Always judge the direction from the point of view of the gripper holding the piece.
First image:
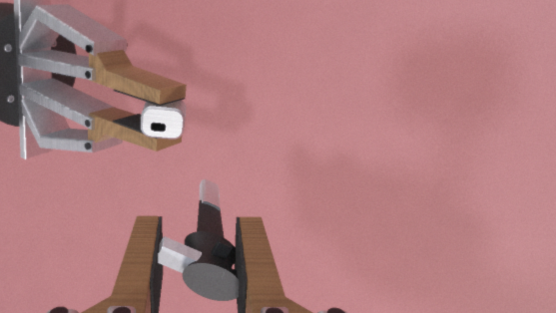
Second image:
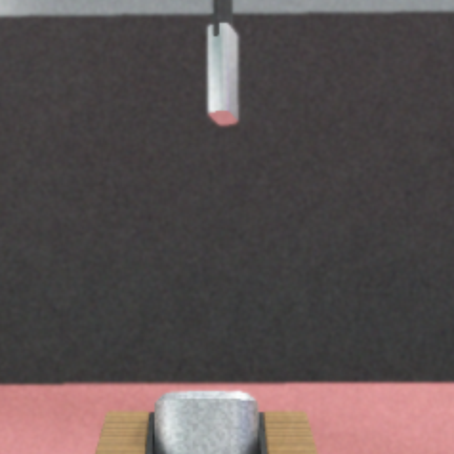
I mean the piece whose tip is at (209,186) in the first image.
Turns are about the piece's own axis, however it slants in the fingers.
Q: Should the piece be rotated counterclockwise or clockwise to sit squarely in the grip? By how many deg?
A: 26.7° counterclockwise

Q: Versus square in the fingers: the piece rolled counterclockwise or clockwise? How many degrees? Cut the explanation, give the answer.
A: 26.7° clockwise
